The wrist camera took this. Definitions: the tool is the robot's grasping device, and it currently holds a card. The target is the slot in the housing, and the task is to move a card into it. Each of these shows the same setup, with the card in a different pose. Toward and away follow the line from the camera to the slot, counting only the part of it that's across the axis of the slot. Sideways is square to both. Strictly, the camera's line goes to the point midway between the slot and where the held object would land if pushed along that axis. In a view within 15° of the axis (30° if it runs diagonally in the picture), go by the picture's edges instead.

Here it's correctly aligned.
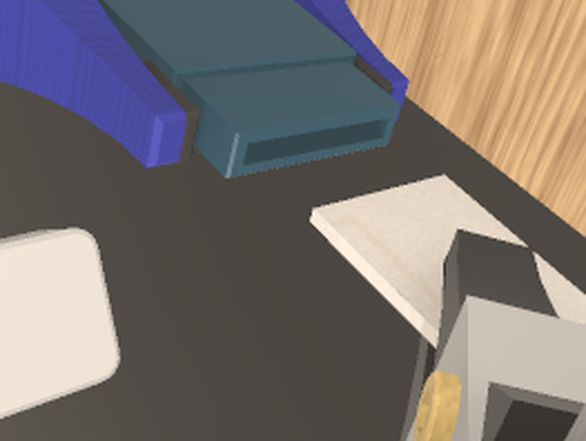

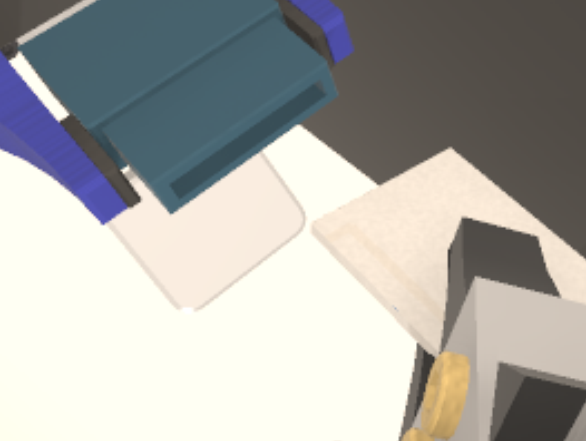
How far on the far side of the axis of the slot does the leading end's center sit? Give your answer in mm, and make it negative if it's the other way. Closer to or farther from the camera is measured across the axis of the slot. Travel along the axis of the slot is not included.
5.0

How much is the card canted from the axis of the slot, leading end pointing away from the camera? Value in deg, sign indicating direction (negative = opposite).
0

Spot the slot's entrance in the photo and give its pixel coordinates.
[251, 137]

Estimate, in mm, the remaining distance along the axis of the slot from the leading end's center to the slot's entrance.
18.5 mm
